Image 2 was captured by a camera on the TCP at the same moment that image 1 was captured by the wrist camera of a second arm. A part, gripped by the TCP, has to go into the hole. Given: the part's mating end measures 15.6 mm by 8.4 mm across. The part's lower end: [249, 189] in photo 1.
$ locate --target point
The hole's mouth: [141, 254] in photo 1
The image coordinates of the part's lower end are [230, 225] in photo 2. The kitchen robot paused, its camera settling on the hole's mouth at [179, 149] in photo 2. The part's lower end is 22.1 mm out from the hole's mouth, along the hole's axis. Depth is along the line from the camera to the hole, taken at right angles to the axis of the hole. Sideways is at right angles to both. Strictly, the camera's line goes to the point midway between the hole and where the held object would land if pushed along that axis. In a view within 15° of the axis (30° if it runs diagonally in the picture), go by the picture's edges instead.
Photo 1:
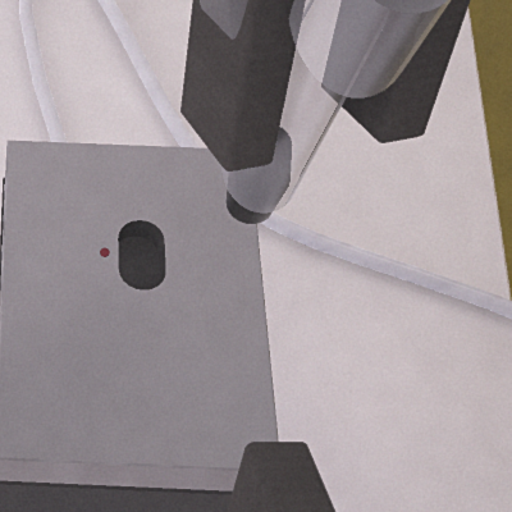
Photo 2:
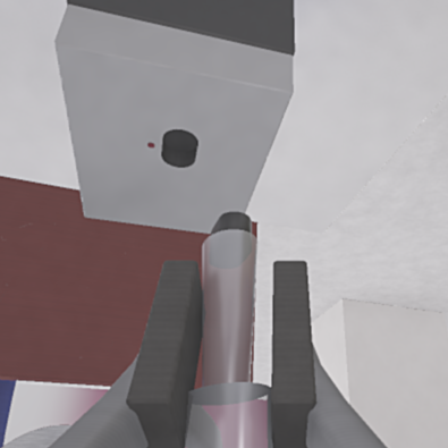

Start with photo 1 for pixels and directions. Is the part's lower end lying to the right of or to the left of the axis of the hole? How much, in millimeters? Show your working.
Leading end at [249, 189], hole at [141, 254]
Gap along the axis ≈ 22.1 mm
Pushed straight in, it lands at [217, 255]
Its miss has a component of 70.6 px to the right
Scale that way ≈ 4.95 px/mm
Offset = 70.6 / 4.95 = 14.3 mm
Answer: 14.3 mm right
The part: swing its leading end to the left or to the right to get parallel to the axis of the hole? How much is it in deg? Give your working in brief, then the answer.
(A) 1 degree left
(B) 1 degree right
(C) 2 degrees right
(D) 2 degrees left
Leading end at [249, 189]
30 mm back along its center line: [316, 69]
If it were straight, that would be at [309, 65]
The difference has a component of 7.4 px to the right
At about 6.92 px/mm, that's 7.4 / 6.92 = 1.1 mm
Its back end leans asin(1.1 / 30) = 2° that way, so its leading end points to the left
Answer: C
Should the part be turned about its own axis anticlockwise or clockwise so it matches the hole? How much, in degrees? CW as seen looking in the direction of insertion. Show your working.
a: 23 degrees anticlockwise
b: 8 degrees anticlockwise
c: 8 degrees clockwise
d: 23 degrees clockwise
Across its leading end, its midline runs from [227, 185] to [271, 193]
Matched to the hole, that would run from [227, 188] to [271, 190]
So it's rolled about 8° clockwise
Answer: b
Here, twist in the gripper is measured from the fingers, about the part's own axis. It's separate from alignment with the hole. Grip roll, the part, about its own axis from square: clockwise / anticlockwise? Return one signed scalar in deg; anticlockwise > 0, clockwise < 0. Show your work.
Across its leading end, its midline runs from [227, 185] to [271, 193]
Square in the fingers, that would run from [228, 193] to [270, 186]
So it's rolled about 23° clockwise
Answer: -23
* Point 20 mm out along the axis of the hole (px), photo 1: [161, 195]
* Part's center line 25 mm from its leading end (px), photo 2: [227, 318]
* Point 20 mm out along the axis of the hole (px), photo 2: [171, 210]
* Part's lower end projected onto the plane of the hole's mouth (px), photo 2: [235, 158]
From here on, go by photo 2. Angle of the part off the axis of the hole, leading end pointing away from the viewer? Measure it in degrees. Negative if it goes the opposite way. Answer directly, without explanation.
-1
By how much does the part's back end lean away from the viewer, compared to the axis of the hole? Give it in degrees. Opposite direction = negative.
+1
